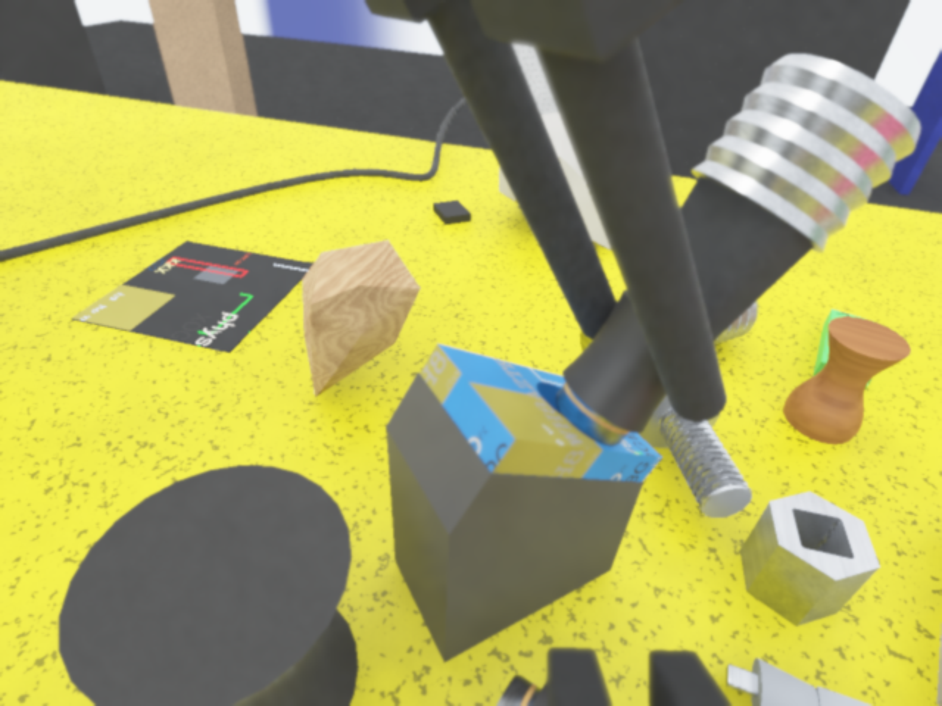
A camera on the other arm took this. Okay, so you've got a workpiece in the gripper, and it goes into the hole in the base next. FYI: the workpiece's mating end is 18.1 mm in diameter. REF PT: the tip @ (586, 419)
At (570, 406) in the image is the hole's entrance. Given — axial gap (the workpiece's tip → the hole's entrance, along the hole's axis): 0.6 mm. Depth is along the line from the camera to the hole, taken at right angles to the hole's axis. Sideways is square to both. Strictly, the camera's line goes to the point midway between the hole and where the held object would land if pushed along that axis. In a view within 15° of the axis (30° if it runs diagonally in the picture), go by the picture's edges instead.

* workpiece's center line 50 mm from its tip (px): (735, 235)
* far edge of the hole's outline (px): (577, 398)
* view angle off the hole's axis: 73 degrees
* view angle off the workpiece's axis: 71 degrees
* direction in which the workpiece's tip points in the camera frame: [-0.52, 0.78, 0.35]
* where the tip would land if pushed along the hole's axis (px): (584, 422)

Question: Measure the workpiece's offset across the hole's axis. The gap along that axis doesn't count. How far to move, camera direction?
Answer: 3 mm away from the camera.

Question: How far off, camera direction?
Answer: 3 mm too close to the camera.

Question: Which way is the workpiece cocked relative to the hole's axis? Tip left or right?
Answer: left

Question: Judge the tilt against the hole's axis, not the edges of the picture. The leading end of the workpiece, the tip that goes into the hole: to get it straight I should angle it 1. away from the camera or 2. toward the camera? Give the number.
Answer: 2

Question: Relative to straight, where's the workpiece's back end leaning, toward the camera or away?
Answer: It's leaning toward the camera.
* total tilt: 3 degrees
